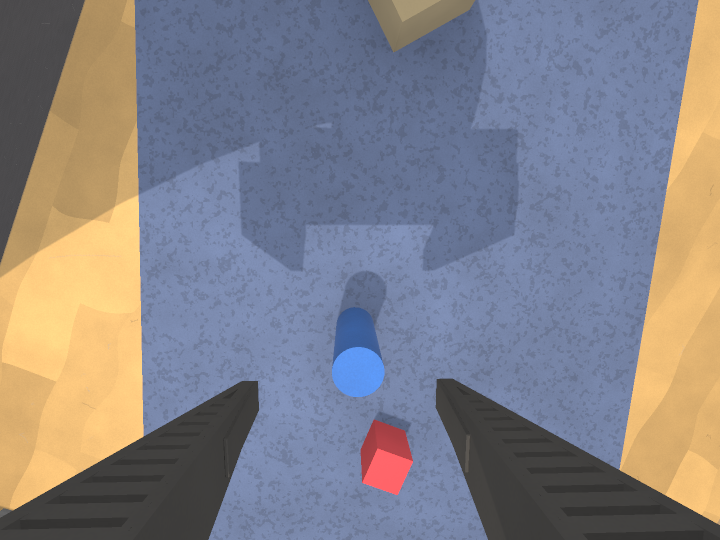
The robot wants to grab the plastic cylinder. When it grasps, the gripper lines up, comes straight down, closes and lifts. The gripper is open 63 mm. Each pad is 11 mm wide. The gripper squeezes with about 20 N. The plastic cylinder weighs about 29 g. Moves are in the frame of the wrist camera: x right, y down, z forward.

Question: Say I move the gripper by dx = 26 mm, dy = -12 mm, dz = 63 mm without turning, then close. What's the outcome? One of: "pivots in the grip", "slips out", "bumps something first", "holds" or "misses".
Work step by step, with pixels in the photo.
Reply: Open fingertips: [340, 333] and [462, 332]
Their height above the table: 45 mm
Way in: a finger hits the plastic cylinder at [339, 364].
Answer: bumps something first
